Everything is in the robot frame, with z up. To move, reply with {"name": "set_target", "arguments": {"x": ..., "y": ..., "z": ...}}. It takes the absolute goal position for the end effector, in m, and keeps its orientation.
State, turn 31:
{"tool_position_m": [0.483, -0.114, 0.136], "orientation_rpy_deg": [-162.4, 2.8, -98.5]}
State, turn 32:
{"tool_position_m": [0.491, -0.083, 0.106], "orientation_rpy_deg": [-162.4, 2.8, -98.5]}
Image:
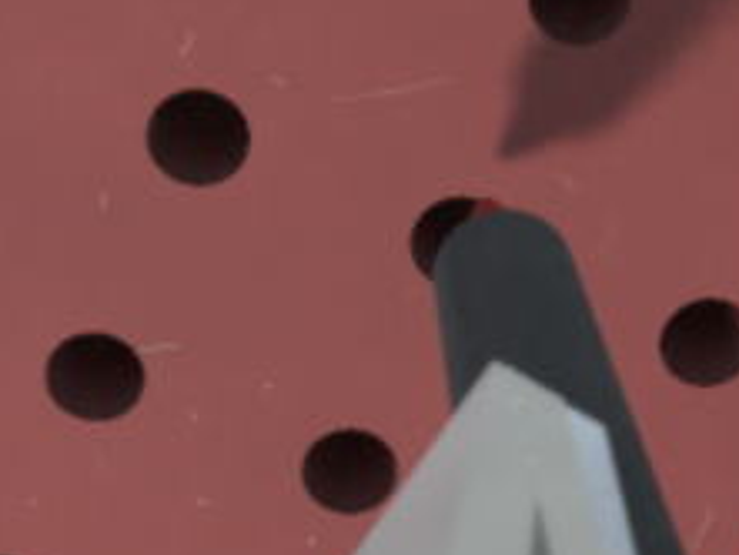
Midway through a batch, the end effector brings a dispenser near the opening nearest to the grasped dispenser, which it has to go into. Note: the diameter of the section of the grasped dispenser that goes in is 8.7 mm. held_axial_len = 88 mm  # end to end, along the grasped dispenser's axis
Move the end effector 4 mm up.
{"name": "set_target", "arguments": {"x": 0.491, "y": -0.083, "z": 0.110}}
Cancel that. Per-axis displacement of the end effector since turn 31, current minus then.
[0.008, 0.031, -0.030]
